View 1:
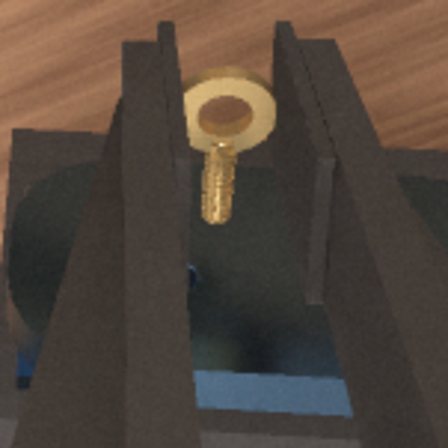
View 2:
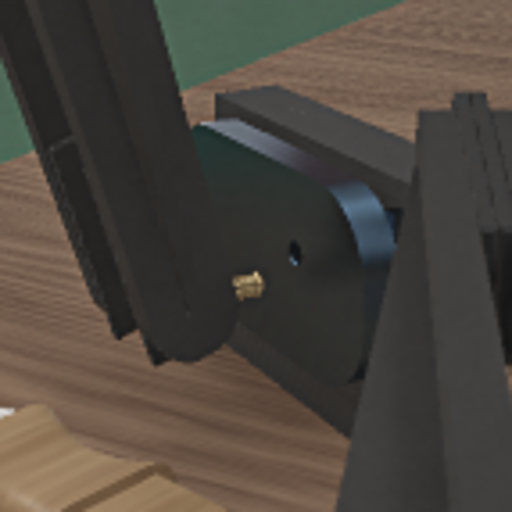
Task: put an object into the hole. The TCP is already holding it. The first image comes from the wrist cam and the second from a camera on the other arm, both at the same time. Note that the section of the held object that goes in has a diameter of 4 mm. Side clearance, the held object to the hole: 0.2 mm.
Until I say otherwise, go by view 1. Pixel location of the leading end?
[215, 213]
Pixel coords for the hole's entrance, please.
[181, 276]
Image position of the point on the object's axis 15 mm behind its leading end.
[222, 131]
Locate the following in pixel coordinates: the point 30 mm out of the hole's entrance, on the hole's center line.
[206, 102]
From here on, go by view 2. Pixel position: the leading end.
[258, 284]
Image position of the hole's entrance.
[294, 252]
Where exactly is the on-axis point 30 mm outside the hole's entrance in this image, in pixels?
[147, 284]
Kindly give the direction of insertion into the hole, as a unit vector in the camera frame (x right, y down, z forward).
[0.88, -0.19, 0.45]
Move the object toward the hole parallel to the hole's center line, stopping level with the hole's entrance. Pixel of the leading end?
[283, 278]
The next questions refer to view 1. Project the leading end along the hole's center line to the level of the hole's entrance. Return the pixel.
[210, 243]
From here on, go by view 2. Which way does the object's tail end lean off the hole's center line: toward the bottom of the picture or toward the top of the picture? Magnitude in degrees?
Can't tell exactly from this view: probably between 7° up and 20° down. A closer look or another angle would help.
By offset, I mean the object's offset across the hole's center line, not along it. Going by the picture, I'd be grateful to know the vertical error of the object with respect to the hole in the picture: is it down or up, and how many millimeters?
Down, 4.3 mm
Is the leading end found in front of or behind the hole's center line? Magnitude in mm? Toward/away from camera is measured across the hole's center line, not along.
Behind, 6.6 mm
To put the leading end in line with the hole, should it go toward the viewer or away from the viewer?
Toward
